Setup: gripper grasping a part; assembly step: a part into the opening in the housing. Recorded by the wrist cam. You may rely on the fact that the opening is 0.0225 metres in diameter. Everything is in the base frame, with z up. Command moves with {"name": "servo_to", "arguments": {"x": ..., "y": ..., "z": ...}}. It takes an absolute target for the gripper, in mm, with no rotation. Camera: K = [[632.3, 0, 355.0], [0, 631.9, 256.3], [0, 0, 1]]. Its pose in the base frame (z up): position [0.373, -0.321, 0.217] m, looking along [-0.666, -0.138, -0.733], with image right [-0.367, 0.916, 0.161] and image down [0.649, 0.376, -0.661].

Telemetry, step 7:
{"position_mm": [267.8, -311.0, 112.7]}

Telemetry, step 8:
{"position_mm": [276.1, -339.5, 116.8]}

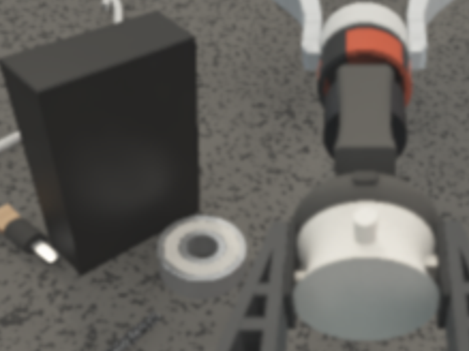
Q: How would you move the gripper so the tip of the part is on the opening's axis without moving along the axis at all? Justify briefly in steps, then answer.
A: Now at [276.1, -339.5, 116.8]
Move by [0.0, -0.1, -0.3]
x: 276.1 + 0.0 = 276.1
y: -339.5 - 0.1 = -339.6
z: 116.8 - 0.3 = 116.5
Answer: {"name": "servo_to", "arguments": {"x": 276.1, "y": -339.6, "z": 116.5}}

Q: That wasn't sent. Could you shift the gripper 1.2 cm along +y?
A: {"name": "servo_to", "arguments": {"x": 276.1, "y": -327.5, "z": 116.8}}

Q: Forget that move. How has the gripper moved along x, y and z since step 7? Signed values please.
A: [8.3, -28.5, 4.1]
